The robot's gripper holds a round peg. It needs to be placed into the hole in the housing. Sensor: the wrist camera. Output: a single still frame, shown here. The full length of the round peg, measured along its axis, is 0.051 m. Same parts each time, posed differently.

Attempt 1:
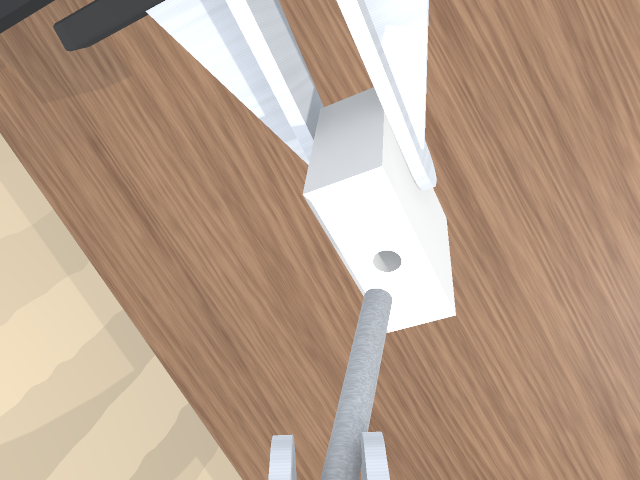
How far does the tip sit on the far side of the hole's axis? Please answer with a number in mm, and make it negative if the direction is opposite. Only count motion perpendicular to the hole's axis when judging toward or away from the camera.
1.5
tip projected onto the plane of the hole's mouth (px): (379, 267)

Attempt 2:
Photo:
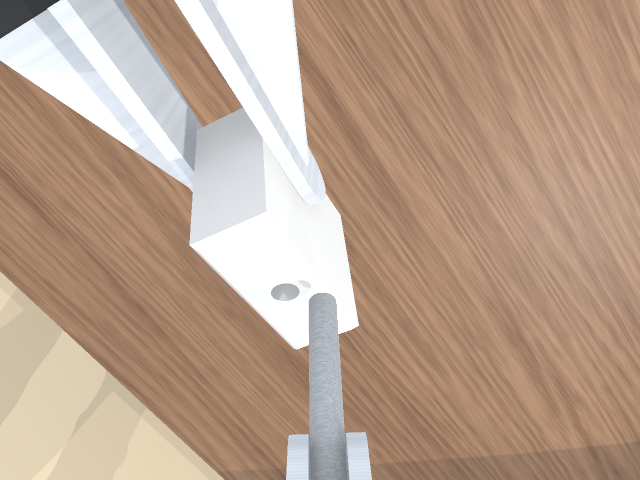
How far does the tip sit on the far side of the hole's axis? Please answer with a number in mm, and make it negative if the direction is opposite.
-1.5
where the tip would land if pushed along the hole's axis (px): (320, 283)

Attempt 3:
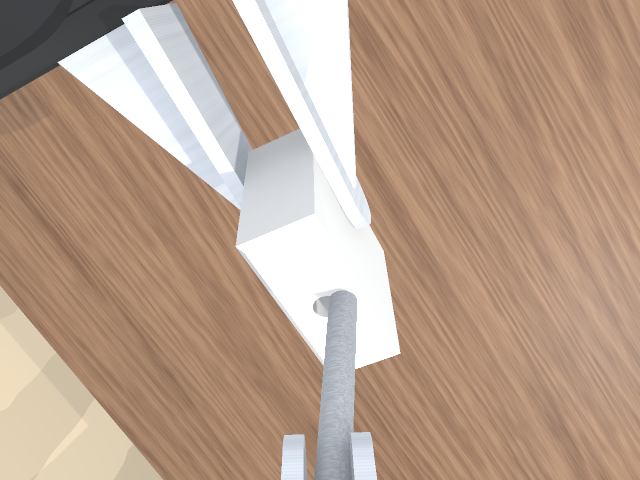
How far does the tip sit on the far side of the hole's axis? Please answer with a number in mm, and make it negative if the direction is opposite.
-1.9
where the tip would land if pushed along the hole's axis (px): (343, 297)

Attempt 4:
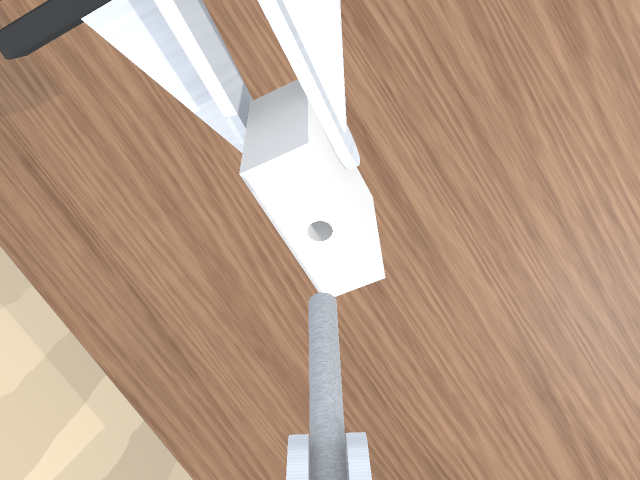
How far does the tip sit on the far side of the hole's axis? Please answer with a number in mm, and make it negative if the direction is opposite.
0.0
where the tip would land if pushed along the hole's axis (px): (319, 231)

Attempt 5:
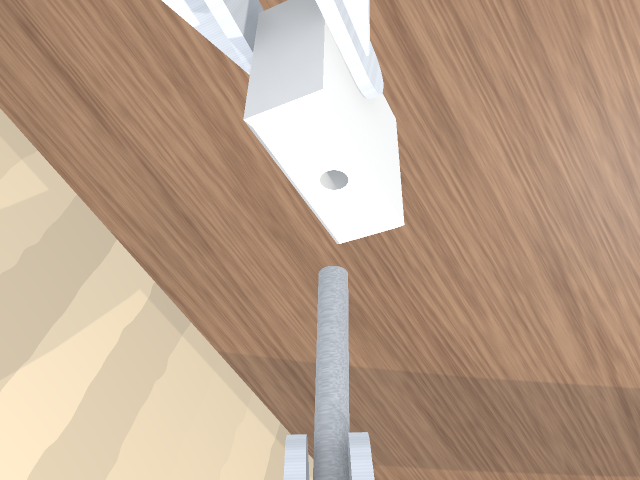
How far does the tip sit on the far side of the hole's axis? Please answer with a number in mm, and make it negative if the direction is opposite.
3.5
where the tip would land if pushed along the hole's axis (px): (334, 193)

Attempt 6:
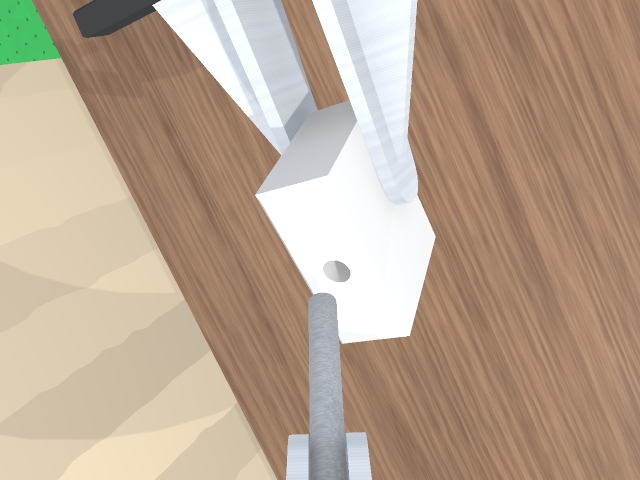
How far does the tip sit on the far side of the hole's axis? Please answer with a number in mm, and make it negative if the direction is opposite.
2.3
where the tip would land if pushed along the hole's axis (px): (332, 279)

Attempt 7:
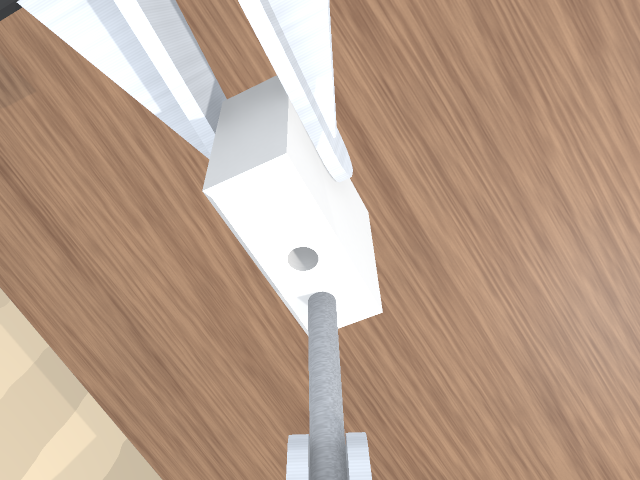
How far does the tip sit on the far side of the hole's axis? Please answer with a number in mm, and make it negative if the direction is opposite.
9.6
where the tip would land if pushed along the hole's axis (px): (321, 301)

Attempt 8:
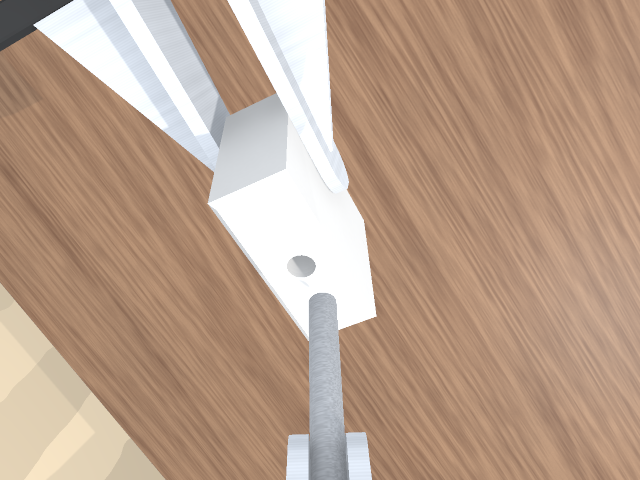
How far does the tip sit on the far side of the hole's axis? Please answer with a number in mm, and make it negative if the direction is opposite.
4.1
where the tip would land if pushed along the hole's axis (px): (321, 283)
